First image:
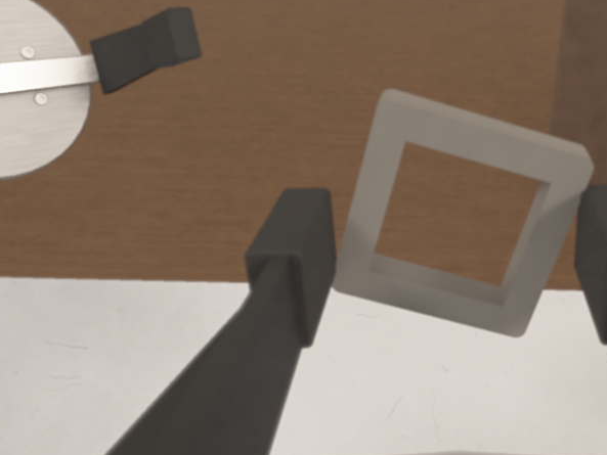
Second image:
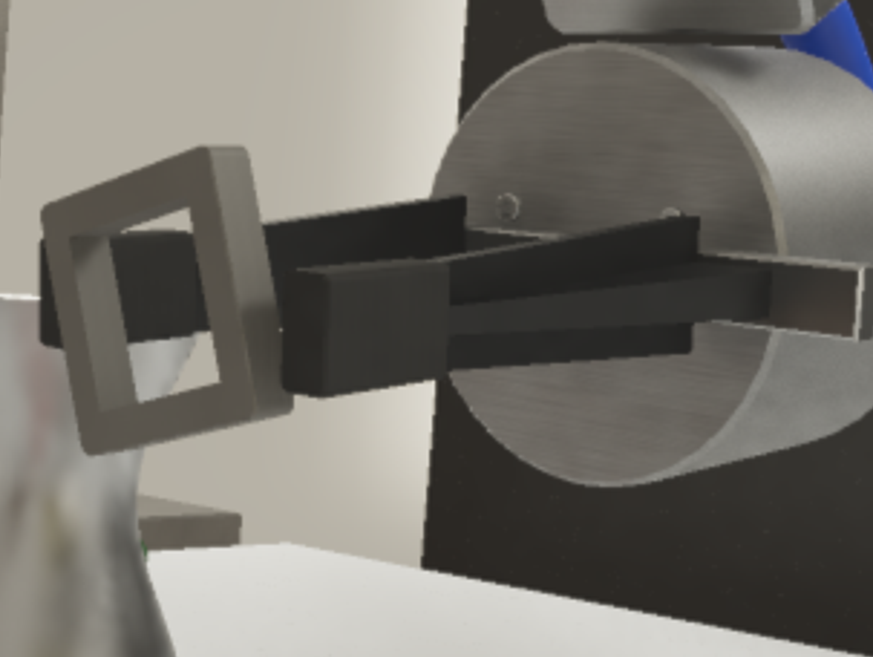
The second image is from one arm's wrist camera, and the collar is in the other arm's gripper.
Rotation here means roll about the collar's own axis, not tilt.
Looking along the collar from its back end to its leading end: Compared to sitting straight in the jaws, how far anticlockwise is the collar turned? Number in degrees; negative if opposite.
-17
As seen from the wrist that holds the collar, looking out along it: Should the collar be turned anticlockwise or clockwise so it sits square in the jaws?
Anticlockwise
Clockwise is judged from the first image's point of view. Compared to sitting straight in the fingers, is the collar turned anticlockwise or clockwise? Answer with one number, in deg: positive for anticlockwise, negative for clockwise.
-17
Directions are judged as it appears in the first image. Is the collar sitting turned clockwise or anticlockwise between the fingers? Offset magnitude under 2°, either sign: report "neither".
Clockwise
